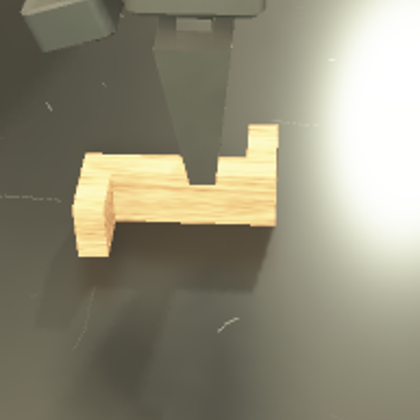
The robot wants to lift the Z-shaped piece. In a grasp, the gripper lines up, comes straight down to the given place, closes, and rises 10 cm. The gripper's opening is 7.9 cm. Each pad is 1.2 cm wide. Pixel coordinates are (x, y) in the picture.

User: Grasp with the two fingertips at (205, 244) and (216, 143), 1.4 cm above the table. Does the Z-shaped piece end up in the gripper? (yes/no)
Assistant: yes
